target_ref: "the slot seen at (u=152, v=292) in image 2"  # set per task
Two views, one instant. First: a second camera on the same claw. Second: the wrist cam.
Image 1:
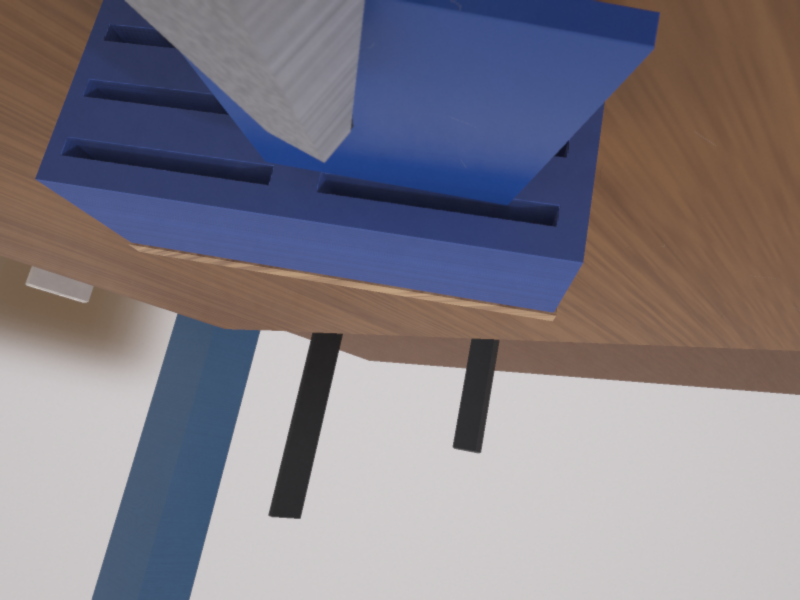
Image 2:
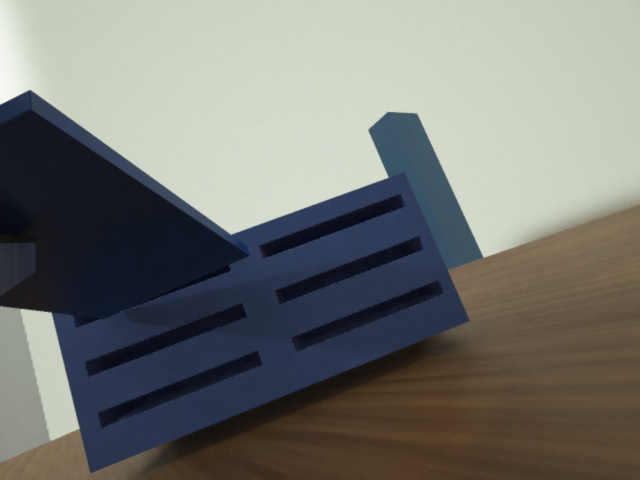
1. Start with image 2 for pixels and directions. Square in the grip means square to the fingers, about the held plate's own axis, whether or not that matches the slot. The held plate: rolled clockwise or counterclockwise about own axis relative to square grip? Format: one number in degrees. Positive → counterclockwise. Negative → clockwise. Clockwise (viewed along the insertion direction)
24

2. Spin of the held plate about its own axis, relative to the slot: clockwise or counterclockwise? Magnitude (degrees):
1° counterclockwise

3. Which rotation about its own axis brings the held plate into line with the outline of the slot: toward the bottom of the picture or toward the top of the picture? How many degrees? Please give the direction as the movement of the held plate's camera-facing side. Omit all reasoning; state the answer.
1° down

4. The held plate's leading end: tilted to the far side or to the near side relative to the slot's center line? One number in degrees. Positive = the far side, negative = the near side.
-13

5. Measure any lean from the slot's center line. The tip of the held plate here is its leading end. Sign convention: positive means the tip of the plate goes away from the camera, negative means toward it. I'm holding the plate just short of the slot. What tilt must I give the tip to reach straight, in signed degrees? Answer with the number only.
13

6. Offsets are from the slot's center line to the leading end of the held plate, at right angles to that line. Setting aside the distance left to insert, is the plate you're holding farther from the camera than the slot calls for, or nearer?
Nearer

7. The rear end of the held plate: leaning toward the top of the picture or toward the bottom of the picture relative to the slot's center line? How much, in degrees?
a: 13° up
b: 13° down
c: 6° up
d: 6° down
c

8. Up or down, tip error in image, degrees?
Down 6°
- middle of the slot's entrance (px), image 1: (434, 198)
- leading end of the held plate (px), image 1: (388, 175)
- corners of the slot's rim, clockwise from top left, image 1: (321, 172), (559, 205), (556, 226), (316, 191)
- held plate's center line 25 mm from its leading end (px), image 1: (387, 148)
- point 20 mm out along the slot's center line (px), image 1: (431, 164)
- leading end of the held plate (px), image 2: (175, 282)
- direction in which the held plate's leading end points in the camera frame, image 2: [0.20, 0.30, 0.93]
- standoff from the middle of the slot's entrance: 8 mm
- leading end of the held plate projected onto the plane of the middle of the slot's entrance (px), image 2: (182, 284)
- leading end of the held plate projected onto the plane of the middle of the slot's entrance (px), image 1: (391, 188)
